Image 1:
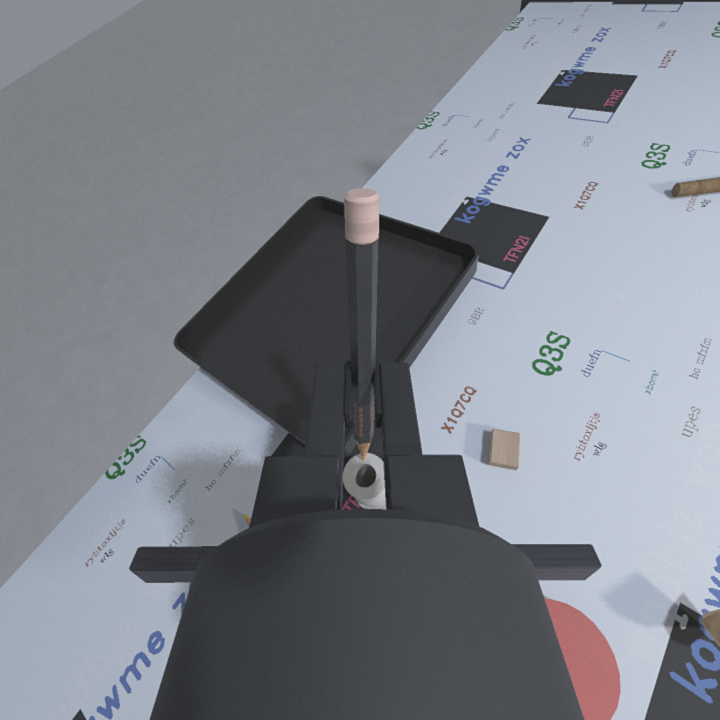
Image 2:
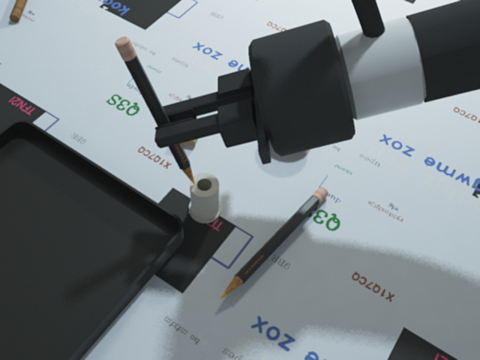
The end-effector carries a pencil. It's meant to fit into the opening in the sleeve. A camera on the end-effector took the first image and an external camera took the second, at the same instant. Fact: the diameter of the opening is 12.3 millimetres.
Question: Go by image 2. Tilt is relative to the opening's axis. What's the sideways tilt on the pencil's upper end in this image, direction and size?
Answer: Left, 18°
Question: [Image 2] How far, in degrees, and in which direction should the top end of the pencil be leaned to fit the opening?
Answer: 18° to the right
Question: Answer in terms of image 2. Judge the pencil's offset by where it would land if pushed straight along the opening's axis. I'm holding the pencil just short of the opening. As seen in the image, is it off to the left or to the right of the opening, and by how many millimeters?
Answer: To the left, 8.2 mm
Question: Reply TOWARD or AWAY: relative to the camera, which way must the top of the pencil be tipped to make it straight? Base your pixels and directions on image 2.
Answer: TOWARD
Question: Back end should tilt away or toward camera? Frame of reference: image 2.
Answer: toward
